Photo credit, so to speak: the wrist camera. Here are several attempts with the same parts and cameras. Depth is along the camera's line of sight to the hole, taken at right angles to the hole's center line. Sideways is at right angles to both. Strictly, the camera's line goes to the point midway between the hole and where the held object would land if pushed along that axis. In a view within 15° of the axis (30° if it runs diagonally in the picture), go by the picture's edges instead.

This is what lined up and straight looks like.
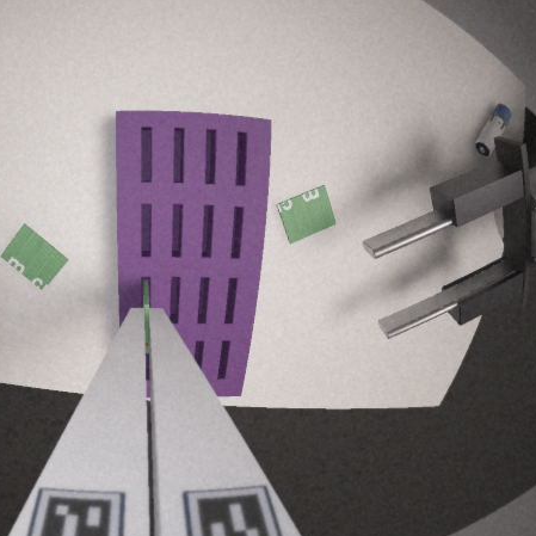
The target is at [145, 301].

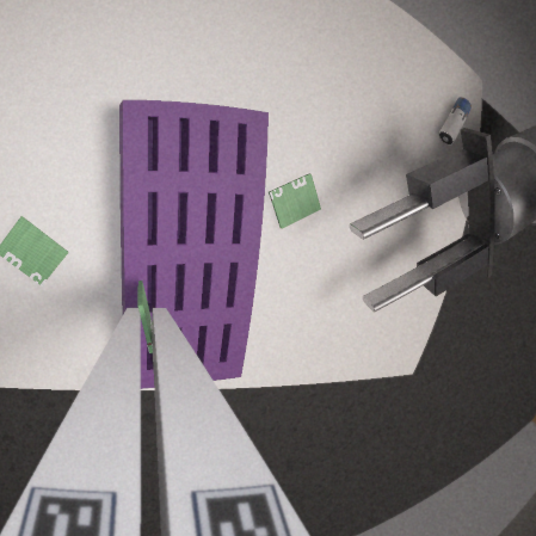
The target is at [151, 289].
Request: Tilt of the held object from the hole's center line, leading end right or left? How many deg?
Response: Right, 8°

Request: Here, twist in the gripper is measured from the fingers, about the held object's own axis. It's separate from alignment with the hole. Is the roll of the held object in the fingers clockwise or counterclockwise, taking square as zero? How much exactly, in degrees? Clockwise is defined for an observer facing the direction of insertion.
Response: Counterclockwise, 12°

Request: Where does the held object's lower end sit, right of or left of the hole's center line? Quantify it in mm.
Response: Left, 5.7 mm
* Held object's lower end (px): [145, 301]
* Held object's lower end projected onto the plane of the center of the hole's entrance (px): [144, 299]

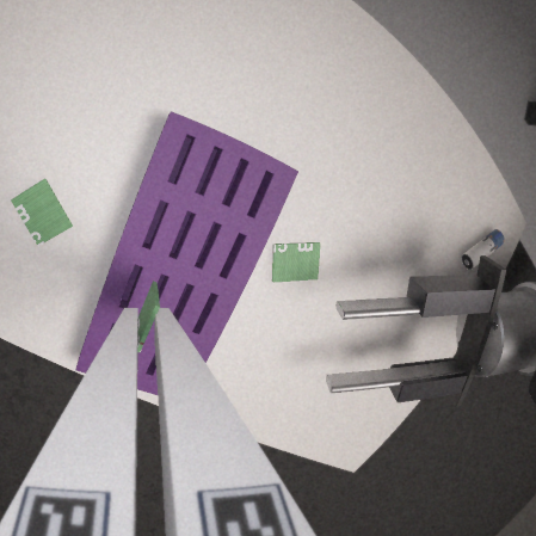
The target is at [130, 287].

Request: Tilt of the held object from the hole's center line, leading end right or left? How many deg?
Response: 0°

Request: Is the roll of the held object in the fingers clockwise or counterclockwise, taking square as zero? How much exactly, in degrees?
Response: Clockwise, 21°

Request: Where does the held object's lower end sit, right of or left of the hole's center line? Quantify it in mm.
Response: Right, 8.6 mm
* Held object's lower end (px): [146, 301]
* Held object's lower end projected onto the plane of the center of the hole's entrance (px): [146, 292]

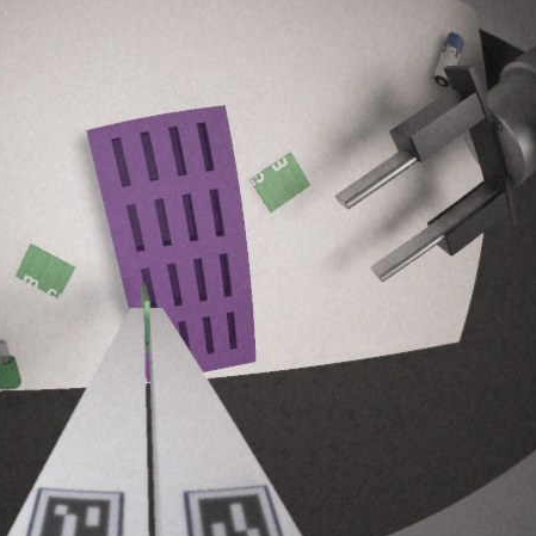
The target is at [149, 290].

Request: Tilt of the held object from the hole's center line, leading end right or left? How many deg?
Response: Left, 3°

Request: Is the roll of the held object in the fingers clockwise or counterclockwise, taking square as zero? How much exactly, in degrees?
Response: 0°

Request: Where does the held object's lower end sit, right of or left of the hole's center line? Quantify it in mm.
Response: Left, 3.4 mm
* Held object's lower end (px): [143, 306]
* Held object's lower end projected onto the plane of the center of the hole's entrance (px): [143, 291]

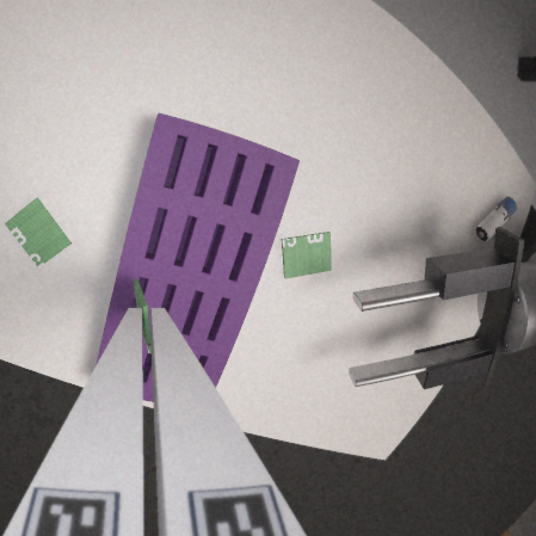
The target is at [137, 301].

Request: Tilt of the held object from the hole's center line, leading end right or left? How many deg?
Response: Left, 8°

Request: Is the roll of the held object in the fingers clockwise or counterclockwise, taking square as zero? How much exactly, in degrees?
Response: Counterclockwise, 6°

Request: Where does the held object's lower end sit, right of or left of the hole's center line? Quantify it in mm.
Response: 0.0 mm
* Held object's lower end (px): [138, 300]
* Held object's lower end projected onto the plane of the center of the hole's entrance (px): [138, 297]

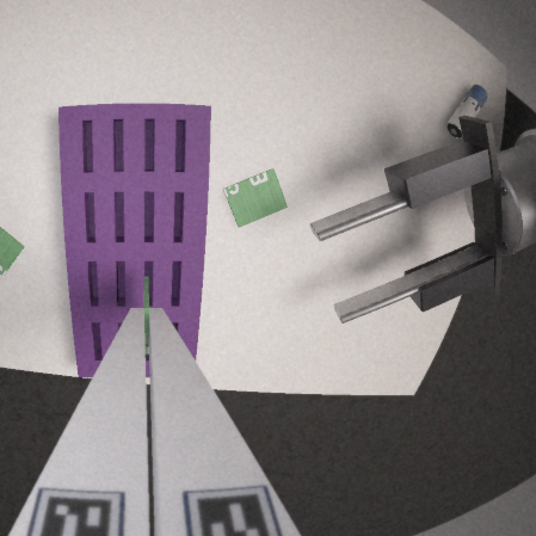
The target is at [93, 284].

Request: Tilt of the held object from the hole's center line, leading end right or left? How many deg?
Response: 0°

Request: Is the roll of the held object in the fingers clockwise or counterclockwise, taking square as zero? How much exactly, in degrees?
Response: 0°

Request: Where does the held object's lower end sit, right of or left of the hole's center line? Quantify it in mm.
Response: Right, 28.7 mm
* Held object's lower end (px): [146, 297]
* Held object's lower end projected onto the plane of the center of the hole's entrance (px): [145, 287]
